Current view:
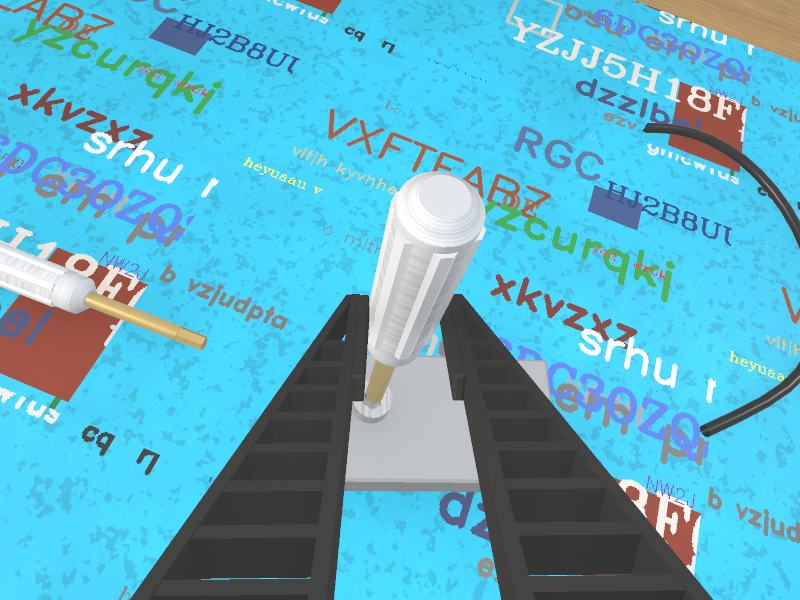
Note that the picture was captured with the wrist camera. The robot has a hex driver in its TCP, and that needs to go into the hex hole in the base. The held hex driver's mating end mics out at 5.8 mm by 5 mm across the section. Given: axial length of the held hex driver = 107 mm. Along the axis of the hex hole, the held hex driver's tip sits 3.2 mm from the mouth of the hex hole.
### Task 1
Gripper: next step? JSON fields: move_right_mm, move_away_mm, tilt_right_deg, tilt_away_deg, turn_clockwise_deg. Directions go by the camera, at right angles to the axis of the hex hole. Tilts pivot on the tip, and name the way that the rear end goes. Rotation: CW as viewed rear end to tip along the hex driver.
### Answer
{"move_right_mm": 0.0, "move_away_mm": 0.0, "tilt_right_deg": 0, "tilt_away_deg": 0, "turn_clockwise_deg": 0}

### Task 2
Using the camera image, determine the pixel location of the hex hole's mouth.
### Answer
(373, 398)

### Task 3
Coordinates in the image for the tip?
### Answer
(373, 395)

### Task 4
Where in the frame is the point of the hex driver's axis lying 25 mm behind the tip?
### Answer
(383, 370)

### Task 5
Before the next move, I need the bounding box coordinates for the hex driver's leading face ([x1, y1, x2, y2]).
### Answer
[366, 387, 381, 403]

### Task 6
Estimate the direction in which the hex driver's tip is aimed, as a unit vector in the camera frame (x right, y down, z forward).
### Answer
[-0.14, 0.43, 0.89]

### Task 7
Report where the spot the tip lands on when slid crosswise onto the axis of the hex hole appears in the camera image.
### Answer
(374, 395)

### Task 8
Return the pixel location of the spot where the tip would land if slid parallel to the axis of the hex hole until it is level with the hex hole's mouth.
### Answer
(372, 398)

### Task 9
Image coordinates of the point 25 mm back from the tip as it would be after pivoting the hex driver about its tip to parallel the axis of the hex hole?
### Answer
(382, 370)
